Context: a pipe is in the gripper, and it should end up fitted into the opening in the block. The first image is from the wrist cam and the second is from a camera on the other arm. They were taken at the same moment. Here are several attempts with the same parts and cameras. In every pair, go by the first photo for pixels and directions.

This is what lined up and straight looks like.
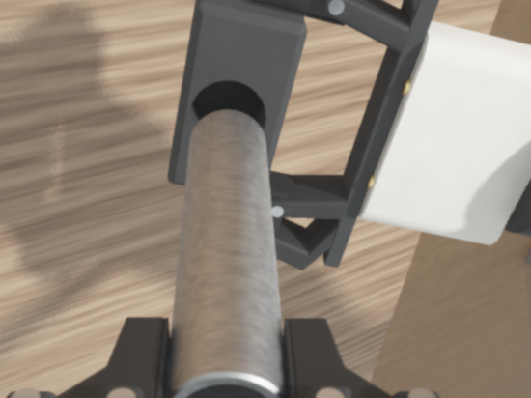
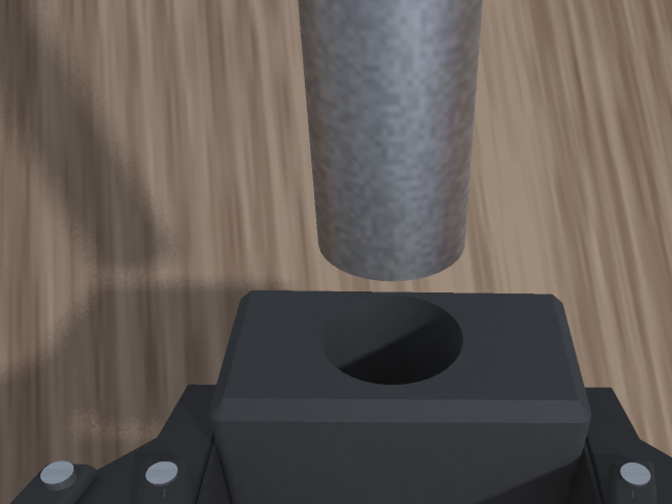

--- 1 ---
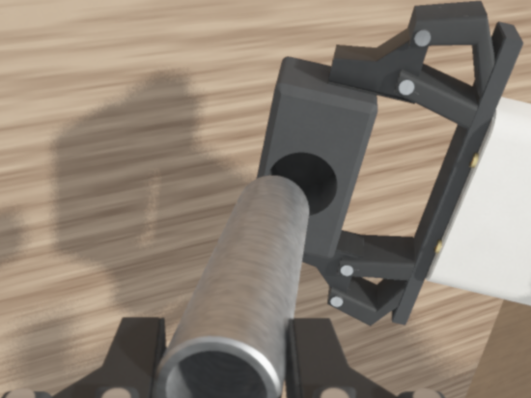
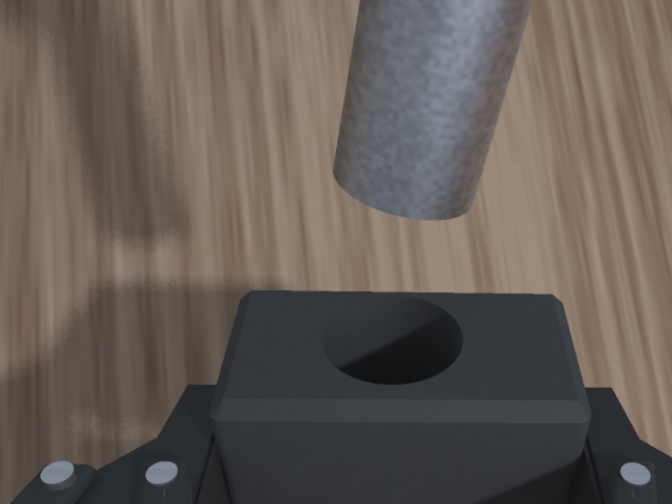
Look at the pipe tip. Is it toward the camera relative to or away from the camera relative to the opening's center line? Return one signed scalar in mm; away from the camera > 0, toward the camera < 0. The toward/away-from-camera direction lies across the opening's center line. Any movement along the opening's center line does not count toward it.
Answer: -2

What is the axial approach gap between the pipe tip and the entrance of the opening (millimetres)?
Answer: 24

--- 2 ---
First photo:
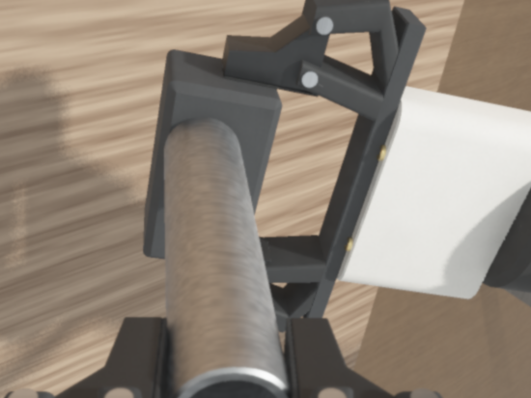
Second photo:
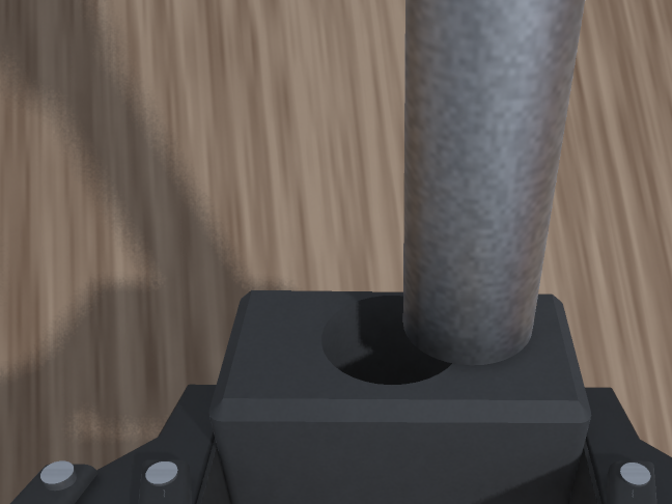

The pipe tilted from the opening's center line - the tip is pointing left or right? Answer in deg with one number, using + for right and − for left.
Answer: 0

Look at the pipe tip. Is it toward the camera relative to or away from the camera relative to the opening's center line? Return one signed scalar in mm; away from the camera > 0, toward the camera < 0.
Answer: -13

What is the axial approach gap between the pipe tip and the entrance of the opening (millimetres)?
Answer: 1
